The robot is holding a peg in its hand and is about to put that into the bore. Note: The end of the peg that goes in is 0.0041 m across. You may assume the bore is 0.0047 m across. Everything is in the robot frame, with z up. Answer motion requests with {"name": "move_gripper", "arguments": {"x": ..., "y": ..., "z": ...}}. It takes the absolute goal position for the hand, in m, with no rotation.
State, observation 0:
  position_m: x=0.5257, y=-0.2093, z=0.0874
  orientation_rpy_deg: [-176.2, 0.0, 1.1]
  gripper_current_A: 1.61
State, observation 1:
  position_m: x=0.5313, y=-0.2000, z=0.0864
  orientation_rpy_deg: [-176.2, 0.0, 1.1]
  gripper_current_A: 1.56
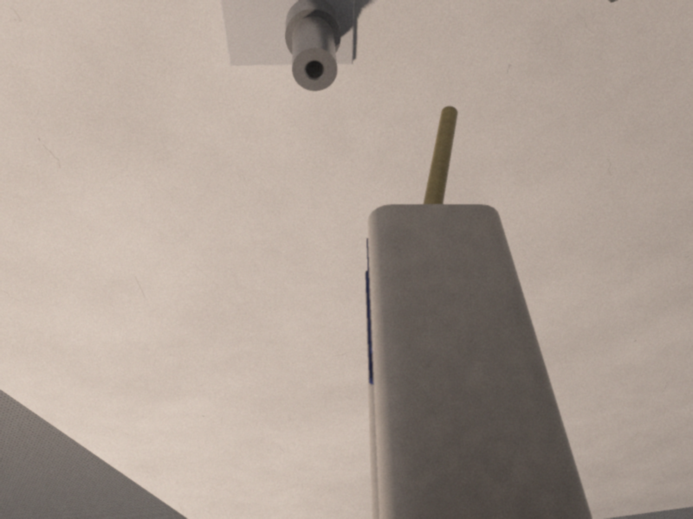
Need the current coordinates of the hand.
x=0.5313, y=-0.2000, z=0.0864
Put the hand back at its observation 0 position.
{"name": "move_gripper", "arguments": {"x": 0.5257, "y": -0.2093, "z": 0.0874}}
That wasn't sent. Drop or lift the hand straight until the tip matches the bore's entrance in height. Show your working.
Now at x=0.5313, y=-0.2000, z=0.0864
Move by x=0.0000, y=0.0000, z=-0.0121
x: 0.5313 + 0.0000 = 0.5313
y: -0.2000 + 0.0000 = -0.2000
z: 0.0864 - 0.0121 = 0.0743
Answer: {"name": "move_gripper", "arguments": {"x": 0.5313, "y": -0.2000, "z": 0.0743}}
